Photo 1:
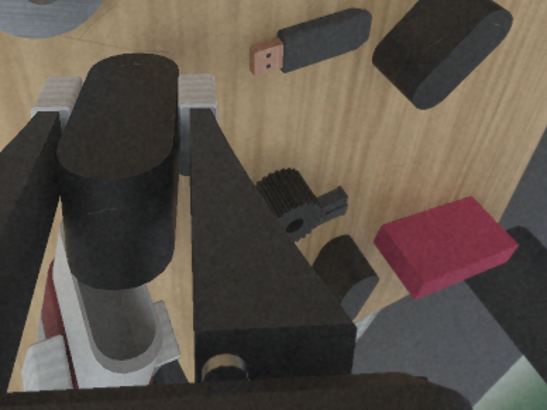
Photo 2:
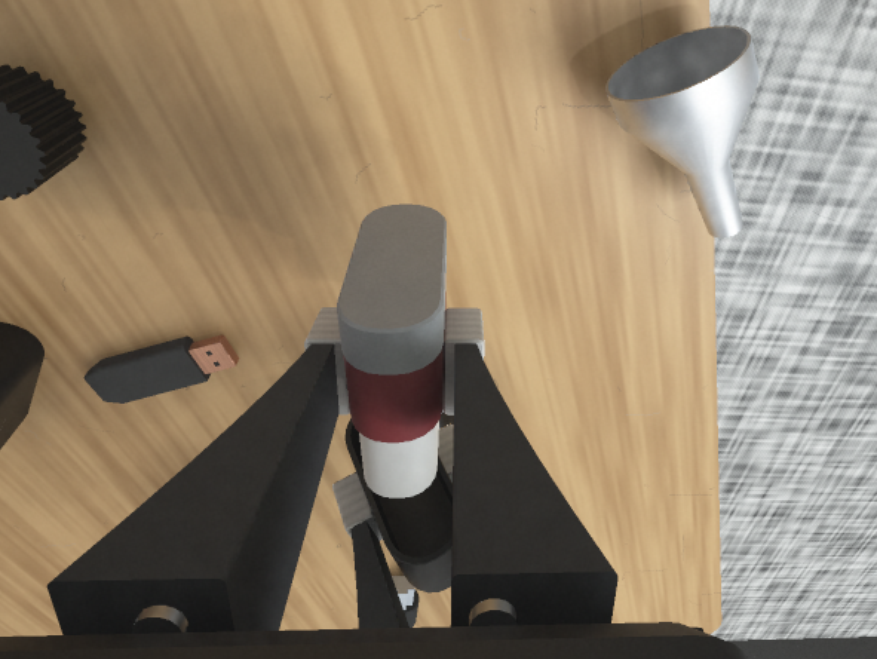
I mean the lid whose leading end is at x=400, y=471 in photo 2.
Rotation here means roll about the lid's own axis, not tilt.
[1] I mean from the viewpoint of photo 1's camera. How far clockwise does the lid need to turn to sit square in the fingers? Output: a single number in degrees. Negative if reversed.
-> -2

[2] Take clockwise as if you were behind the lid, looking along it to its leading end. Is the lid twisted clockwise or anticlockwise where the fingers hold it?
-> clockwise

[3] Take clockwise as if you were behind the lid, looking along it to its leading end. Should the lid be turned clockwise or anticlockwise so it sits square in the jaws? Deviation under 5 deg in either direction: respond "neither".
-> neither

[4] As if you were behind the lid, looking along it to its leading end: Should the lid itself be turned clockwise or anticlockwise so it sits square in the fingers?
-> anticlockwise
